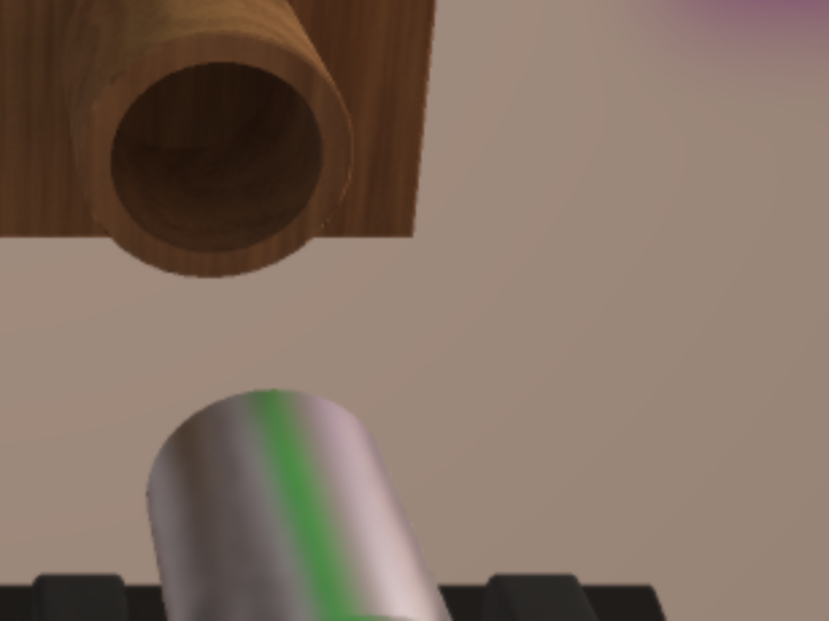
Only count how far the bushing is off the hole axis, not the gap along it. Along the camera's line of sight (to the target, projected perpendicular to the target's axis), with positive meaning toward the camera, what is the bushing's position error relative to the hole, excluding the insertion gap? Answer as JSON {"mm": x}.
{"mm": -19.4}

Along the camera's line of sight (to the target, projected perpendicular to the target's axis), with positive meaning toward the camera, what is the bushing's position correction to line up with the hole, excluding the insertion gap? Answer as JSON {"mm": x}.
{"mm": 19.4}

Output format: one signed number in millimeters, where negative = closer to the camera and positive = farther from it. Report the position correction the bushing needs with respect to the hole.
-19.4

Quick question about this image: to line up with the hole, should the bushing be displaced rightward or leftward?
It should be displaced rightward.

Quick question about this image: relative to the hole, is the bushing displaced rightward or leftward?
It's displaced leftward.
